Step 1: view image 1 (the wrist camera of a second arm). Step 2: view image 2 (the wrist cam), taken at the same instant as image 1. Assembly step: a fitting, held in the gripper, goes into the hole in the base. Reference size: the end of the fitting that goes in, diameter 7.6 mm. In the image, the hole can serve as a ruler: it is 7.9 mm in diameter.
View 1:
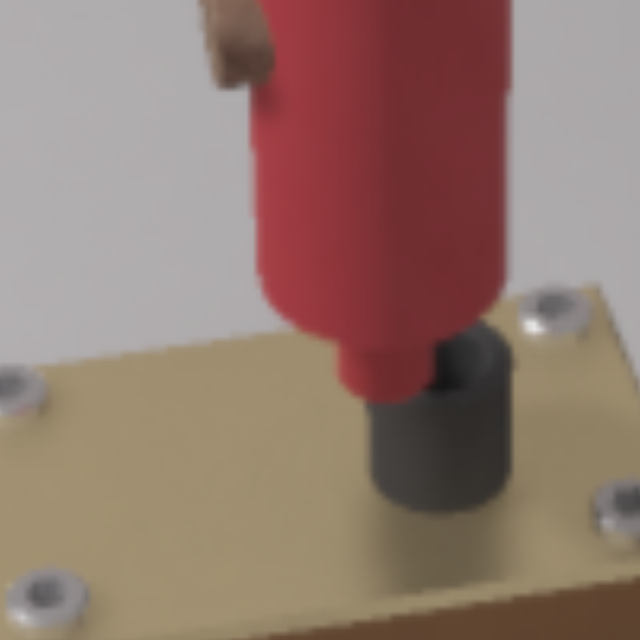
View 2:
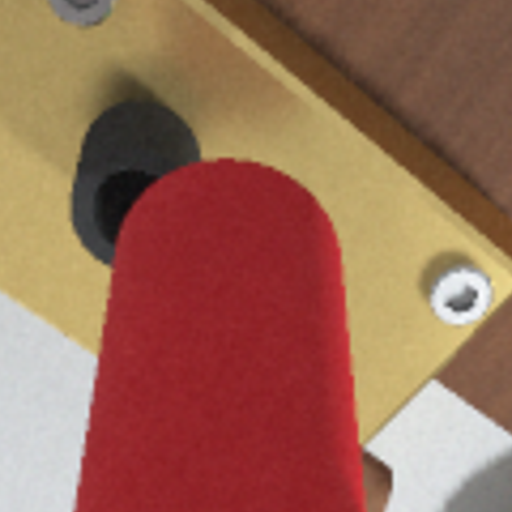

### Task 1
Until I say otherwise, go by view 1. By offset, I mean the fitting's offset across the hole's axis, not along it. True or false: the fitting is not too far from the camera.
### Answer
True
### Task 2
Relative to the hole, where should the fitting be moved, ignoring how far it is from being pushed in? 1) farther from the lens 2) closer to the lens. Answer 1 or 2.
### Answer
1
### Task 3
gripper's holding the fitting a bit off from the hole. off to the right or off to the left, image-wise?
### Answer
to the left
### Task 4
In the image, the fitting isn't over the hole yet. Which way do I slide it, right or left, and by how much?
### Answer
Right, 4 mm
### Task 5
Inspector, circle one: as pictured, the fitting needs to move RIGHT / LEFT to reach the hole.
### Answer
Right
